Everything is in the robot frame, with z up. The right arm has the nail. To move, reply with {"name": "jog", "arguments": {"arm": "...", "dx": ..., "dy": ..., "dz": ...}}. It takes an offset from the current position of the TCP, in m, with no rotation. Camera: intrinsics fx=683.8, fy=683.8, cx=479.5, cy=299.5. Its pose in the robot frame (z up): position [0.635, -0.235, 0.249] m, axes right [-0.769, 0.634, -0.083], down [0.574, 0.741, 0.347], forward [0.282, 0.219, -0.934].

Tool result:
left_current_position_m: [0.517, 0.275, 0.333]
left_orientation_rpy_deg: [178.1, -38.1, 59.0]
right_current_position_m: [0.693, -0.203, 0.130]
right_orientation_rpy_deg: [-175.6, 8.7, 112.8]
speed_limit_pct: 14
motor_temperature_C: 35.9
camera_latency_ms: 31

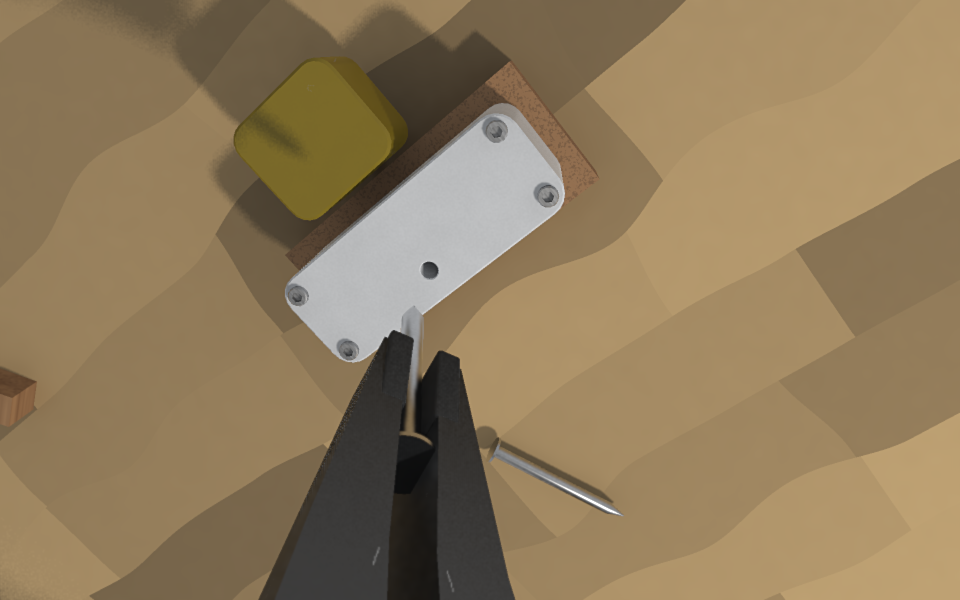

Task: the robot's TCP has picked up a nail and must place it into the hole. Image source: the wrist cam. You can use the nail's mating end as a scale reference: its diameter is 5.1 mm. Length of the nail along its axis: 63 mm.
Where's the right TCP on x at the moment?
0.693 m

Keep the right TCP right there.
{"name": "jog", "arguments": {"arm": "right", "dx": 0.000, "dy": 0.000, "dz": 0.000}}
